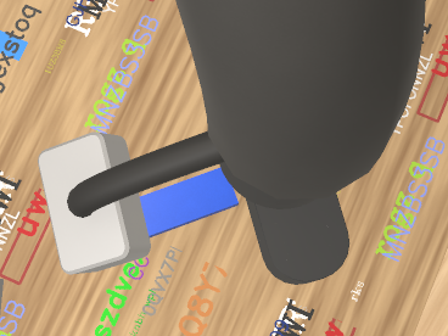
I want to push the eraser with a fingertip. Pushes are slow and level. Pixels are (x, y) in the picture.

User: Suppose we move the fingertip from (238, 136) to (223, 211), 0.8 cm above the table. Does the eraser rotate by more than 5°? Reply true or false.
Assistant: true
